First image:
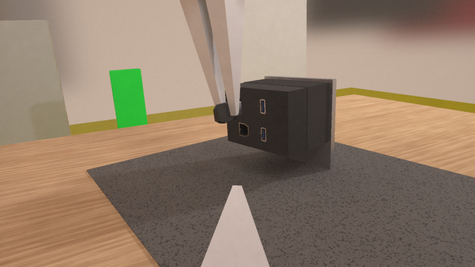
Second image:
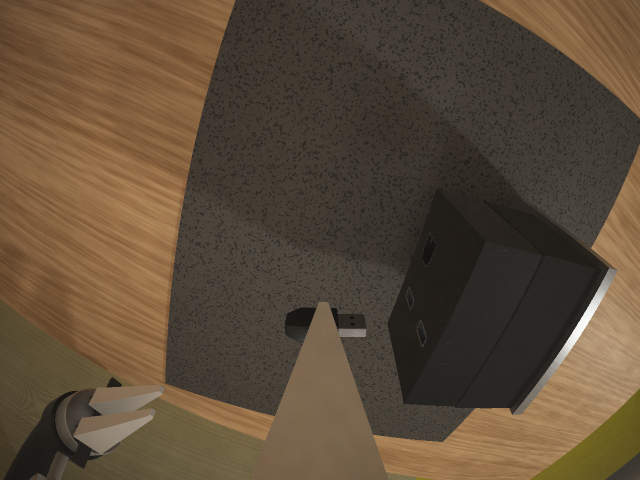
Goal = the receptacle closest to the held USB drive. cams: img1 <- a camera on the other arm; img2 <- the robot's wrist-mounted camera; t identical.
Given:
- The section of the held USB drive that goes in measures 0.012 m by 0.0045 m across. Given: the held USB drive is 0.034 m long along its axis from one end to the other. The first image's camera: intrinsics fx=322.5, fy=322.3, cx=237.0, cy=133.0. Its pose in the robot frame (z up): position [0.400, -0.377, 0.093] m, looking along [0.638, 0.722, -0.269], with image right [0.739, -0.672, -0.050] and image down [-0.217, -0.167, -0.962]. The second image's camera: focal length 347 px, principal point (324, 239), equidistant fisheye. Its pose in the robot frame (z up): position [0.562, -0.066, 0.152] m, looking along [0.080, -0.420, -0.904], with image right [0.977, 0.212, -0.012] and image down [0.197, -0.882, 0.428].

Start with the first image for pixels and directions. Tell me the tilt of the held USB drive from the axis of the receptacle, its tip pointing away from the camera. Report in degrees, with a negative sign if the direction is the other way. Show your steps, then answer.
If it were straight, the held USB drive would be seen about 49° from end-on
It's seen about 38° from end-on
Its back end leans 49 - 38 = 11° toward the camera, so its tip points away from the camera
Answer: 11
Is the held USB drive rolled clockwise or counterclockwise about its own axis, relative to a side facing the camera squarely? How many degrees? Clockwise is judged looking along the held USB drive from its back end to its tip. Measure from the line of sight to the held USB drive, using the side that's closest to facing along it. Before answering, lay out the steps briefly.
Across its tip, its midline runs from (239, 101) to (240, 114)
Square to the camera, that would run from (237, 101) to (241, 114)
So it's rolled about 13° clockwise
Answer: clockwise, 13°
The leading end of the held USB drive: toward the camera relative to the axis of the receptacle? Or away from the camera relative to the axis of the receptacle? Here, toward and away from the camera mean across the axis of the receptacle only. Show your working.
The first image: tip at (239, 108), receptacle at (262, 106)
The second image: tip at (364, 325), receptacle at (421, 333)
Let g be the gap along the axis, d the offset away from the first image's camera, and s the offset downward in the first image
s ≈ -3.6 mm
In the first image it looks 21.0 mm out along the axis: 0.7 g + 0.71 d + 0.01 s = 21.0
In the second image it looks 24.9 mm out along the axis: 0.92 g - 0.15 d + 0.36 s = 24.9
Solving: g = 28.7 mm, d = 1.3 mm
Answer: away
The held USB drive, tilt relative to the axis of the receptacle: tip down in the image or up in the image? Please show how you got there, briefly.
Tip at (239, 108)
30 mm back along its center line: (219, 114)
If it were straight, that would be at (214, 113)
The difference has a component of 1.7 px down in the image
At about 1.15 px/mm, that's 1.7 / 1.15 = 1.5 mm
Its back end leans asin(1.5 / 30) = 3° that way, so its tip points up in the image
Answer: up
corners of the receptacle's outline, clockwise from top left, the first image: (260, 100), (264, 100), (264, 113), (261, 112)
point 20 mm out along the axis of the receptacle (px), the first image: (248, 109)
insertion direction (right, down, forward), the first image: [0.74, -0.22, 0.64]
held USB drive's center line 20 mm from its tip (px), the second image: (319, 324)
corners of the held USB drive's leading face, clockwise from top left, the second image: (364, 313), (366, 328), (365, 337), (363, 322)
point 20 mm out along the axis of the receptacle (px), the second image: (381, 327)
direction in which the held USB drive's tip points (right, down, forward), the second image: [1.00, 0.02, 0.00]
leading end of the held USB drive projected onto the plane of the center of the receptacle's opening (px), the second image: (424, 334)
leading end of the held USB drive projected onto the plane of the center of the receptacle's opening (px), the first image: (261, 103)
